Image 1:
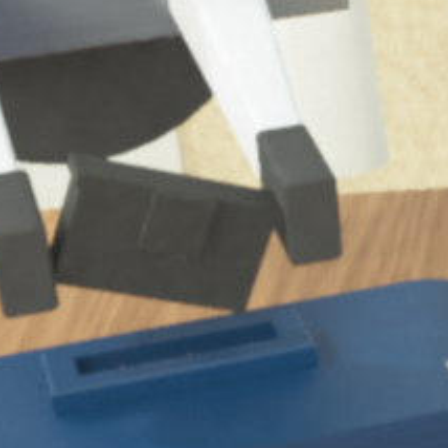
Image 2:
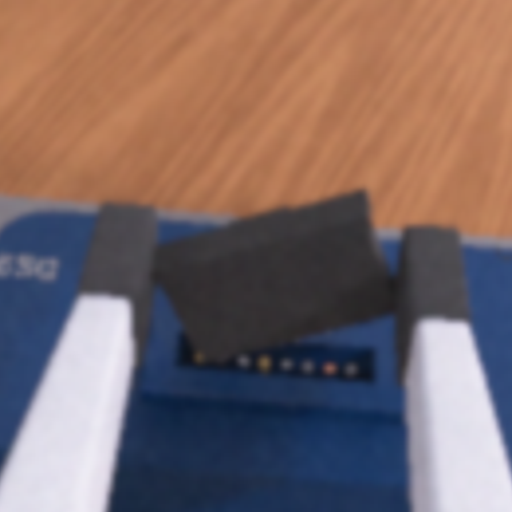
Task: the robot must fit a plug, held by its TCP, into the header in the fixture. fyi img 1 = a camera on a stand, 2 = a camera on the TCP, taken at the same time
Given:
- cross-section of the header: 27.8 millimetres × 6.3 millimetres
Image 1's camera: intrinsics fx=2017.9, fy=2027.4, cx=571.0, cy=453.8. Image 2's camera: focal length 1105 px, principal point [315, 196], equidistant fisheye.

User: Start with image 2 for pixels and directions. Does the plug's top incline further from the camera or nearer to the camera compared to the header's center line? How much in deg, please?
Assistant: 8 degrees further

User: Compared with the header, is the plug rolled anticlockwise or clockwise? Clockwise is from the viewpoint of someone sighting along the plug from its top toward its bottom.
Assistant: Anticlockwise

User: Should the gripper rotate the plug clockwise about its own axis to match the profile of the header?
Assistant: Yes

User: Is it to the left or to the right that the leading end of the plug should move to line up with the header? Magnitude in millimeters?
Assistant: 2.8 mm left

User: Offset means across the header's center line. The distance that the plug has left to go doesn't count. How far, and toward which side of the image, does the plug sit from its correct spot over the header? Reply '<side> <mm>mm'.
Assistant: right 2.8mm

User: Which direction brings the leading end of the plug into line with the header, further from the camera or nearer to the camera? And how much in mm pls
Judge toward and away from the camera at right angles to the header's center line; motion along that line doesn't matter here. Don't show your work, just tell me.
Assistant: 1.1 mm further

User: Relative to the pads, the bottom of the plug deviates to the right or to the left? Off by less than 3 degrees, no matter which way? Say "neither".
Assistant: Right
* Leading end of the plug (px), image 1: [146, 289]
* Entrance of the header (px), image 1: [177, 347]
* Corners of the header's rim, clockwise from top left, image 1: [73, 357], [271, 321], [280, 337], [78, 376]
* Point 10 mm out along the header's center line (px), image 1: [166, 280]
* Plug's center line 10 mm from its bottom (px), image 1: [166, 225]
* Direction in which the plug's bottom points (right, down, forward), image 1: [-0.37, 0.82, 0.44]
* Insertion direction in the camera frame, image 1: [0.06, 0.88, 0.47]
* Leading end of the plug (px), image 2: [299, 326]
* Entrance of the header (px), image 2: [276, 357]
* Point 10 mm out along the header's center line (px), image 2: [279, 312]
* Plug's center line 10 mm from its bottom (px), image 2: [273, 270]
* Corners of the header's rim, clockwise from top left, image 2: [178, 330], [376, 347], [376, 383], [173, 366]
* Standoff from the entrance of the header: 8.7 mm
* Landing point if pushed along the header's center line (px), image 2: [295, 365]
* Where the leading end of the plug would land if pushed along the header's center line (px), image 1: [156, 348]
